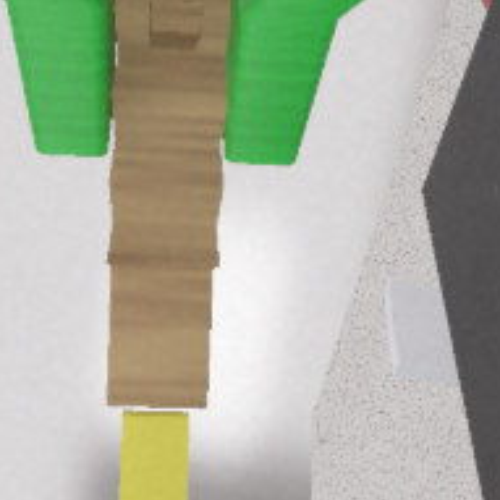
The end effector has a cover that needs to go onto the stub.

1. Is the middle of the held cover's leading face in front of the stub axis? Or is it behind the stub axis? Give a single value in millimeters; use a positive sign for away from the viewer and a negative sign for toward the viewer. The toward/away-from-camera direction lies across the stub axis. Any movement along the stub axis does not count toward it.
-0.1
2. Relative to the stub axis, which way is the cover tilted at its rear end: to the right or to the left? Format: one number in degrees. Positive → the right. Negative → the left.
0.0
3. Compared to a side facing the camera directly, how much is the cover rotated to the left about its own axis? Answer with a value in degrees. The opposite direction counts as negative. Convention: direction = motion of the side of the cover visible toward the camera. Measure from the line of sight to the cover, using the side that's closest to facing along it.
-2.8
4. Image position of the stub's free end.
(156, 411)
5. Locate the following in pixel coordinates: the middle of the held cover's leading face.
(156, 404)
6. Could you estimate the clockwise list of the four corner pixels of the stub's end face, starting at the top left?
(122, 409), (188, 411), (189, 413), (122, 411)
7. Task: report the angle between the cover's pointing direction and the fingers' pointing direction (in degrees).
40.2 deg
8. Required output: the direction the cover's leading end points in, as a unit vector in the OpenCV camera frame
[-0.04, 1.00, 0.09]
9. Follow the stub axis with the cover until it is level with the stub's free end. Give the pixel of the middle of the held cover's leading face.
(156, 411)
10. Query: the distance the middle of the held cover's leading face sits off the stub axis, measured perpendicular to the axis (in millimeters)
0.1 mm
